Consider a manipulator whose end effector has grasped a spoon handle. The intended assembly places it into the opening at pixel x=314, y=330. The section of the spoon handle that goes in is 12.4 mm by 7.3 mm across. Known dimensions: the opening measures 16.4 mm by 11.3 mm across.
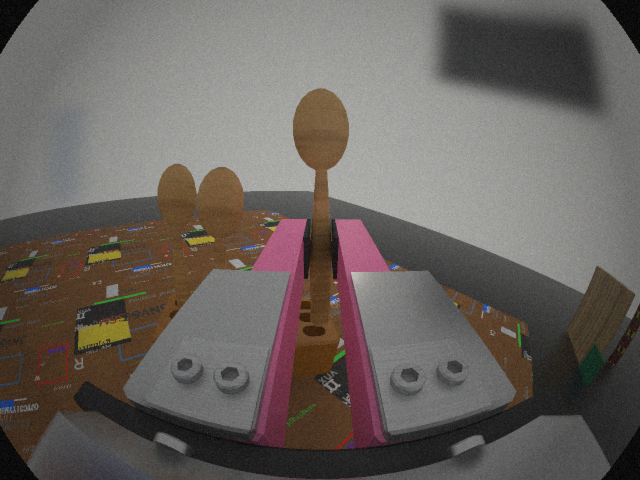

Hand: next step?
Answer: Swing the spoon handle's tail end 8° to the right and 2° away from the viewer, pivoting on its leading end. Turn it 3° anticlockwise, as seen from its tail end. Move the spoon handle 3.1 mm to the left and 6.0 mm away from the viewer. Then slide it straight in.
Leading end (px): (320, 324)
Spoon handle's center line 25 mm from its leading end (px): (320, 292)
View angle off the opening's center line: 48°
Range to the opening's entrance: 16.4 cm
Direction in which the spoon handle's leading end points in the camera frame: [-0.01, 0.94, 0.35]
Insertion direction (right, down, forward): [-0.16, 0.93, 0.33]
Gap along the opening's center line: 11.9 mm
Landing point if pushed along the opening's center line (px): (317, 337)
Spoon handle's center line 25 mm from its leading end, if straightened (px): (326, 292)
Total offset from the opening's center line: 6.7 mm
